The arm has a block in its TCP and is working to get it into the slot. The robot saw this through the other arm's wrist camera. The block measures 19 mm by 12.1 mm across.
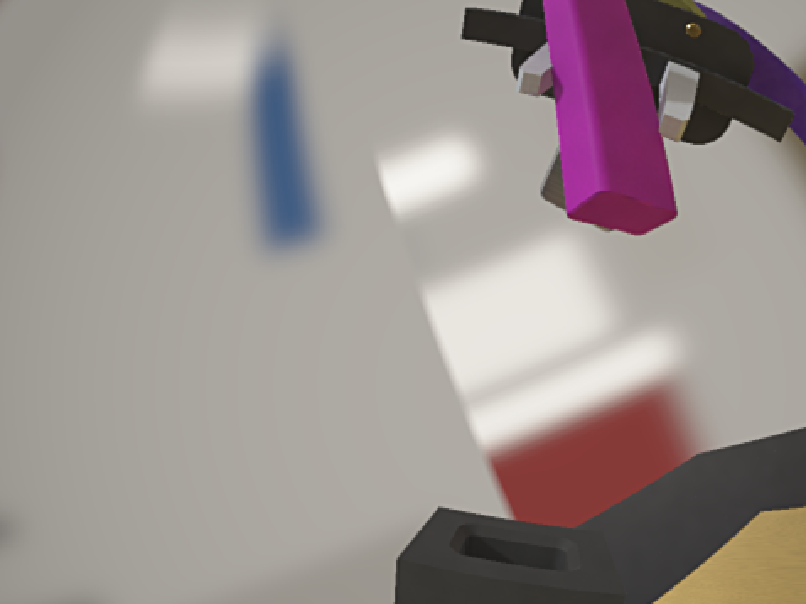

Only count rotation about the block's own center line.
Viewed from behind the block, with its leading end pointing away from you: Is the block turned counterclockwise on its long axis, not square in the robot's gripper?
yes
